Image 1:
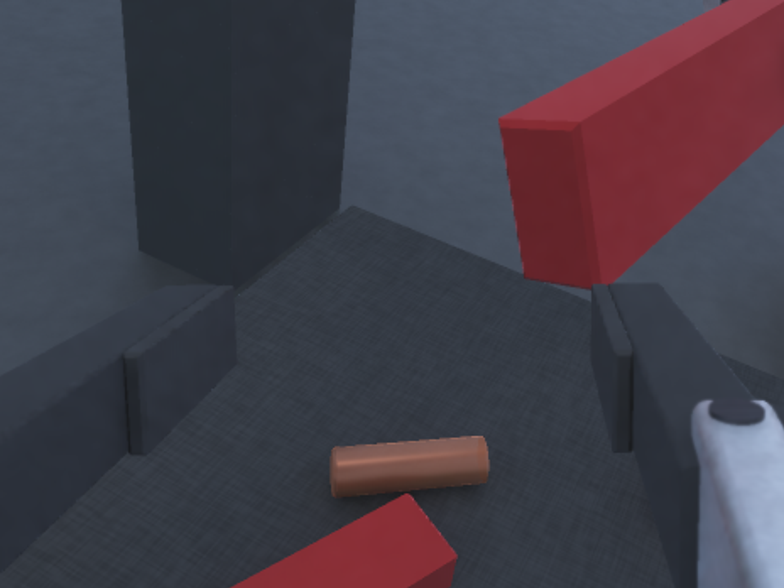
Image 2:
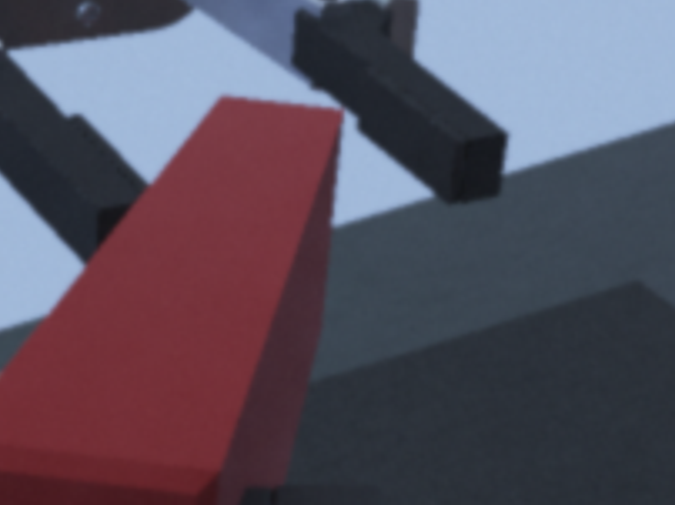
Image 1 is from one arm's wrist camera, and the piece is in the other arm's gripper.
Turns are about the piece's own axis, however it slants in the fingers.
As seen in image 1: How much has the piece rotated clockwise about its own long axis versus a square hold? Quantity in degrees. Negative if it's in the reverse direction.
-6

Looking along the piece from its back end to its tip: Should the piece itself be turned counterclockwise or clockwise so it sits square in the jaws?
Counterclockwise

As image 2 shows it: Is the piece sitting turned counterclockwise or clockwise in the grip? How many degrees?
Clockwise, 6°

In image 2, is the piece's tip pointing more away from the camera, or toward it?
Away

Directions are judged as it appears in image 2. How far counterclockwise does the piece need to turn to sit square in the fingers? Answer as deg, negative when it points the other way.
6
